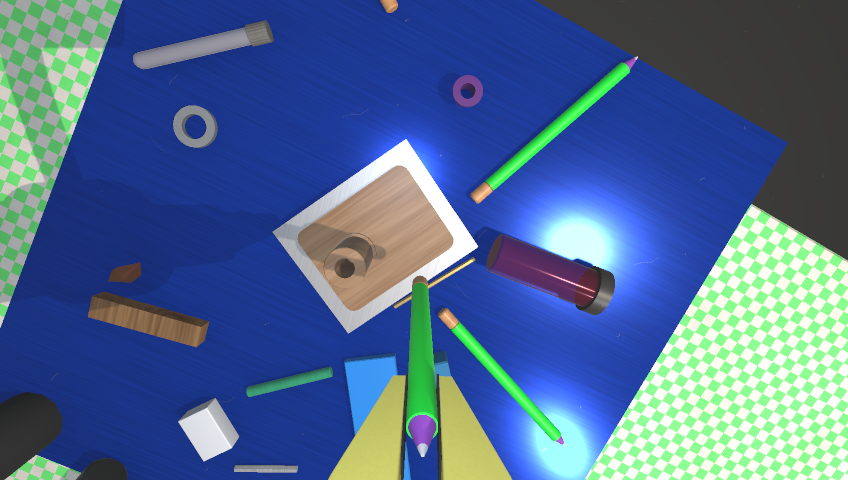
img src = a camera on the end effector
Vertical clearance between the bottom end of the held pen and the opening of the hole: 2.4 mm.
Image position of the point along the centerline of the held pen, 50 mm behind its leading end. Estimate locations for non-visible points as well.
(420, 315)
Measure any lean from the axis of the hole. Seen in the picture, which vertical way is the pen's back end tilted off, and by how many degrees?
Down, 3°
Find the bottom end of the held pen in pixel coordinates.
(420, 282)
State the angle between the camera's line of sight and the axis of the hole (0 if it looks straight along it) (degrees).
15°
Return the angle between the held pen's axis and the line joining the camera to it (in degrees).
17°
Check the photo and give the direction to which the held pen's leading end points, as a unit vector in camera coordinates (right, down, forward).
[-0.01, -0.19, 0.98]
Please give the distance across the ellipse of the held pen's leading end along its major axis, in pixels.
12 px
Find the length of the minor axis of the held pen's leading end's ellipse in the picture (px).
11 px
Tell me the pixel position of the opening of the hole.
(344, 268)
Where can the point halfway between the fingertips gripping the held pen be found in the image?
(422, 386)
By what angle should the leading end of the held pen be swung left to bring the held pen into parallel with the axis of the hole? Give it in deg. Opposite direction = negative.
+1
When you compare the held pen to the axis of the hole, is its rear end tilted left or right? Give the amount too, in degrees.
left, 1°
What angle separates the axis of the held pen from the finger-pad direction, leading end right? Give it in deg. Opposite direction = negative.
-1
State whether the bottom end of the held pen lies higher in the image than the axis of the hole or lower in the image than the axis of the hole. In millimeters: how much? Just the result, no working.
lower, 7.9 mm
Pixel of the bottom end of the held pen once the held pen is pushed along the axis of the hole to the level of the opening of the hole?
(419, 281)
